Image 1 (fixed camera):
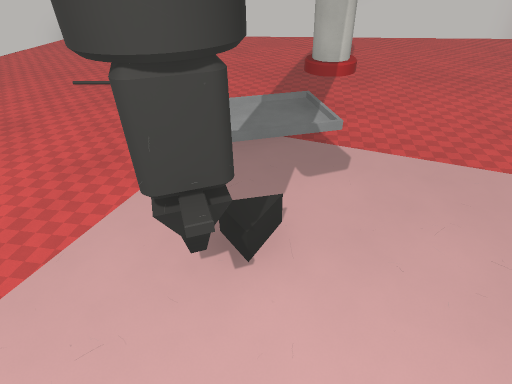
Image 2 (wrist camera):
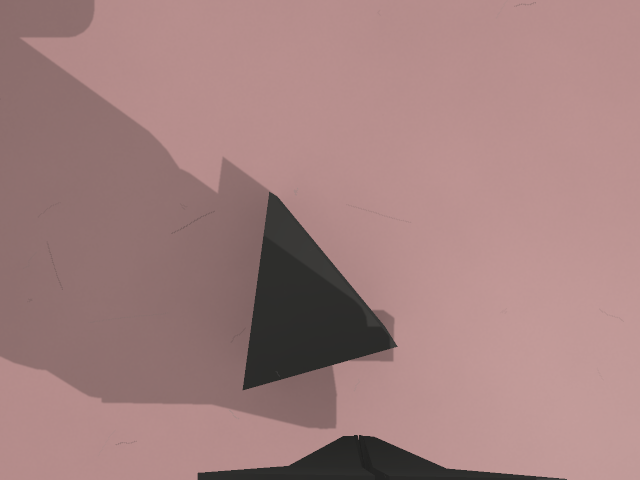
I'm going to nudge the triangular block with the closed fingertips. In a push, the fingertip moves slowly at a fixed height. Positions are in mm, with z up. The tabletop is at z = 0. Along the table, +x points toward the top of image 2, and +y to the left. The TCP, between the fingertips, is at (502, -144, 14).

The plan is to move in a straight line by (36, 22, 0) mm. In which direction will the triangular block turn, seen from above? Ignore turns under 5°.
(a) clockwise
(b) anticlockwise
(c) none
a

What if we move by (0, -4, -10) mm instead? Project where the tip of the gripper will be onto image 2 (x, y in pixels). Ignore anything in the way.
(370, 438)
